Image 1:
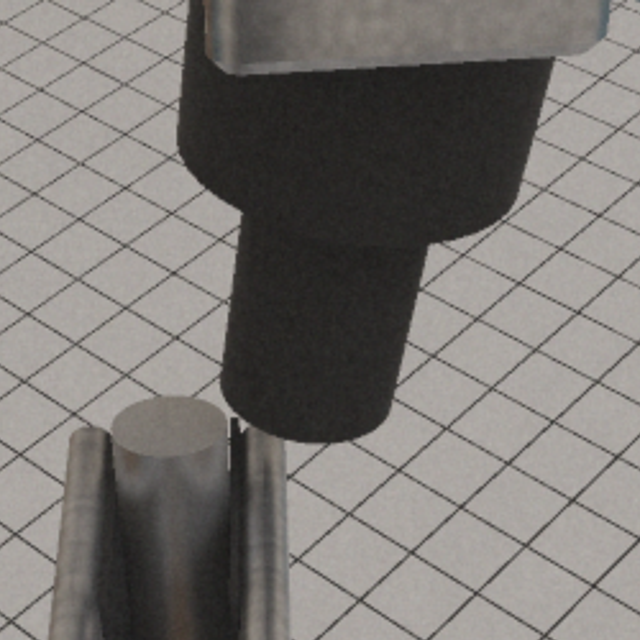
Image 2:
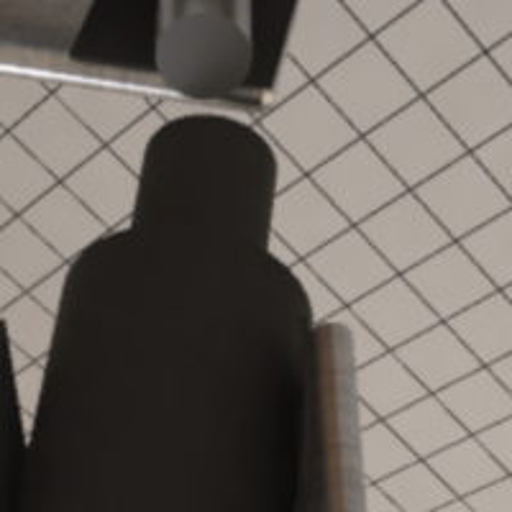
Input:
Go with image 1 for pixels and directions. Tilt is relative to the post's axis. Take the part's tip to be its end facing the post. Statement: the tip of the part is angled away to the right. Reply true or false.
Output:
false
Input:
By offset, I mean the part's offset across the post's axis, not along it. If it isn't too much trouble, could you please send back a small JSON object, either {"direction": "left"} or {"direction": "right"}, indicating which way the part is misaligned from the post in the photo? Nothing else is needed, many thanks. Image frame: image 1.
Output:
{"direction": "right"}
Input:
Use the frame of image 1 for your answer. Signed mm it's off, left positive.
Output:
-11.5 mm
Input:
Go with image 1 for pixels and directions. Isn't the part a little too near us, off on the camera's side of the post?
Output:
No
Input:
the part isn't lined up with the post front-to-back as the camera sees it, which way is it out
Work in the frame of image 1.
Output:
back, away from the camera
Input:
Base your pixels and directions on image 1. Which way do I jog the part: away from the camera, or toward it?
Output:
toward
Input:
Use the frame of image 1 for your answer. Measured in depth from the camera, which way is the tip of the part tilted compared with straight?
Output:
Away from the camera
